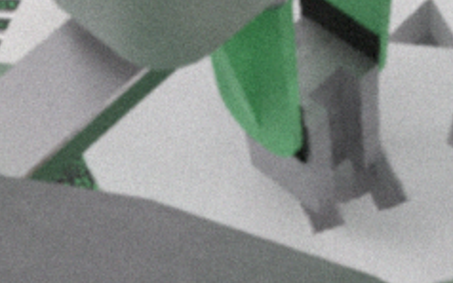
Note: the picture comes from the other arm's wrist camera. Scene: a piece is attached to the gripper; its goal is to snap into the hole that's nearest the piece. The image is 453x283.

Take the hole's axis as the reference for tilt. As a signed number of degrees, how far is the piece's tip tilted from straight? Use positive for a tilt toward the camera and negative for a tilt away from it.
-2°
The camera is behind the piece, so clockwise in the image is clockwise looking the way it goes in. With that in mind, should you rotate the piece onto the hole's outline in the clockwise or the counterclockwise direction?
Rotate it in the clockwise direction.
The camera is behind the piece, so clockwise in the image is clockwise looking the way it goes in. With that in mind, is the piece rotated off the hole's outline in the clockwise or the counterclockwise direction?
It's rotated off in the counterclockwise direction.
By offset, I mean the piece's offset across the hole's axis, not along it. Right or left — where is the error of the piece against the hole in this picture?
Left
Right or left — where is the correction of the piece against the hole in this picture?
Right
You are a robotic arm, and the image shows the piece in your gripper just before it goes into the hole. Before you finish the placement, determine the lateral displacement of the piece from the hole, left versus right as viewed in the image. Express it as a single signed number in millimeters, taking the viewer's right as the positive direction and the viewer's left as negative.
-6.1 mm
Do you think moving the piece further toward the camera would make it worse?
No
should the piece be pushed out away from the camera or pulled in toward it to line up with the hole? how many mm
pulled in toward the camera, 1.7 mm
